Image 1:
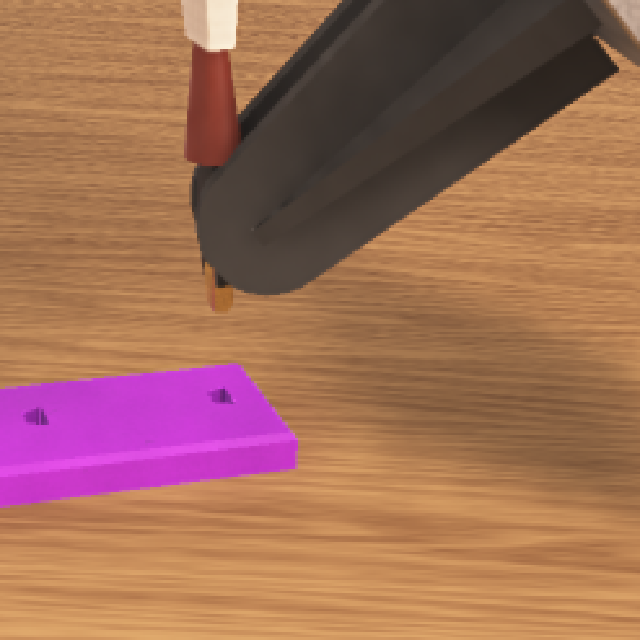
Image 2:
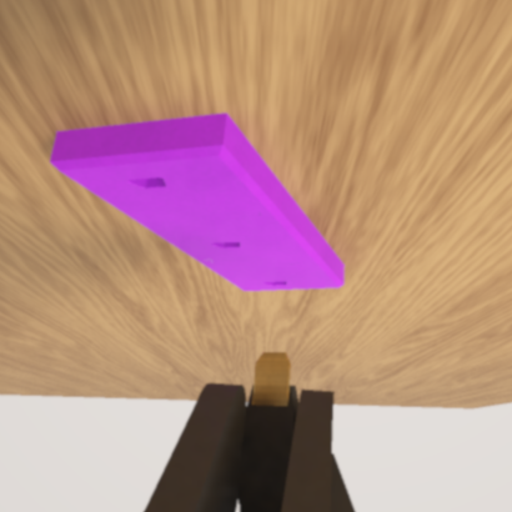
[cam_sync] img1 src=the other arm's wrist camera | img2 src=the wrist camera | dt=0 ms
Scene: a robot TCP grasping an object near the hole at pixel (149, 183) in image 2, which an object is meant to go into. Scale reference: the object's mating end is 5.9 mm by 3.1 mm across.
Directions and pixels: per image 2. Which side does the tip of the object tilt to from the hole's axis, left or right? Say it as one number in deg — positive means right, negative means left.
-0.4
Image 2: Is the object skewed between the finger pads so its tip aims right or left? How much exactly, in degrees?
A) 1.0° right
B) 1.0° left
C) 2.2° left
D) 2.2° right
C
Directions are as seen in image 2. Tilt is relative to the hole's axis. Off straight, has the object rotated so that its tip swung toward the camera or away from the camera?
Toward the camera
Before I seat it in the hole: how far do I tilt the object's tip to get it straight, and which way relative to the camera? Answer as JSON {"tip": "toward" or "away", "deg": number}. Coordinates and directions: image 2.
{"tip": "away", "deg": 3.9}
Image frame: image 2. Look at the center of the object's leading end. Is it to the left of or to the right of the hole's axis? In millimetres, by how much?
Right, 23.5 mm
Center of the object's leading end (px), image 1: (218, 308)
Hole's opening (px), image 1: (220, 396)
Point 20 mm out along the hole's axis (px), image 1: (224, 294)
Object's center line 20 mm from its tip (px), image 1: (214, 188)
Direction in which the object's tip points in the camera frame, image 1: [0.01, 0.89, 0.46]
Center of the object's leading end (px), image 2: (276, 352)
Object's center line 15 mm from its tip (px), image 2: (270, 455)
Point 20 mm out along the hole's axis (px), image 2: (130, 298)
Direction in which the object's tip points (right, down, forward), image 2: [0.03, -0.94, 0.33]
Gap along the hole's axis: 27.4 mm
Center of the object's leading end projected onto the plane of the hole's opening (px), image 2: (286, 194)
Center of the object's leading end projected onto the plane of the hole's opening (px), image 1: (211, 458)
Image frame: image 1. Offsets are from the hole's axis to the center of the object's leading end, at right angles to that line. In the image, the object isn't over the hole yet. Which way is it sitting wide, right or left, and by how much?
Left, 0.9 mm
